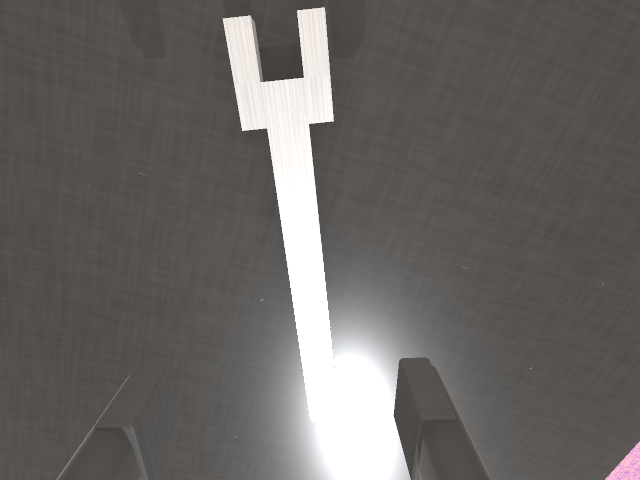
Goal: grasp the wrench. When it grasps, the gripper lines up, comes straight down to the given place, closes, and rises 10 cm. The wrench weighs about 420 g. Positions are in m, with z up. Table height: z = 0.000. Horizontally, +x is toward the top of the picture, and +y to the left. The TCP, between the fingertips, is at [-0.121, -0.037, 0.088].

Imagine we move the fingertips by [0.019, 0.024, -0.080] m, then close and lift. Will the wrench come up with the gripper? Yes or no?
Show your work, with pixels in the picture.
Open fingertips: [182, 243] and [317, 241]
Their height above the table: 0.008 m
Way in: a finger hits the wrench at [318, 262].
Answer: No

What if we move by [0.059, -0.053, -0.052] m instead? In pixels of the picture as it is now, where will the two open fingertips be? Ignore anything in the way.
[337, 172] and [509, 170]

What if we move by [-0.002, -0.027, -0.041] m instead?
[276, 319] and [435, 316]

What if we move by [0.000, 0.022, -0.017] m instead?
[130, 357] and [323, 353]

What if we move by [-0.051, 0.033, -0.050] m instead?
[162, 392] and [299, 389]
